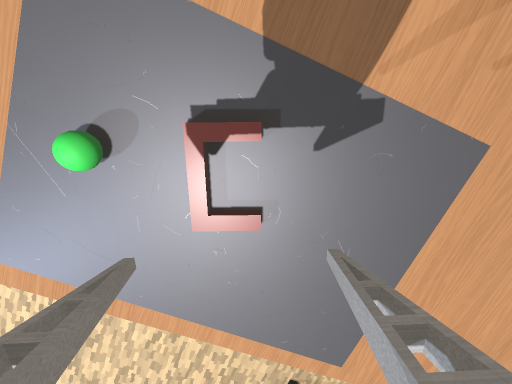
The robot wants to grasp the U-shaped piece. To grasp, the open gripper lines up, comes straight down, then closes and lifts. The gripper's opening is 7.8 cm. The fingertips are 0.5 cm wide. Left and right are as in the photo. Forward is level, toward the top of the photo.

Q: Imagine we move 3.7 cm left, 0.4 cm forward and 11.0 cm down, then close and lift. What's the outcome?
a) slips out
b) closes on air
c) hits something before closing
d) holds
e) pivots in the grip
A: d

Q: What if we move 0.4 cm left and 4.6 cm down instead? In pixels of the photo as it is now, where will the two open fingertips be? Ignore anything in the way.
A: (165, 219) and (297, 213)

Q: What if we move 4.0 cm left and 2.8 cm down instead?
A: (83, 232) and (234, 226)
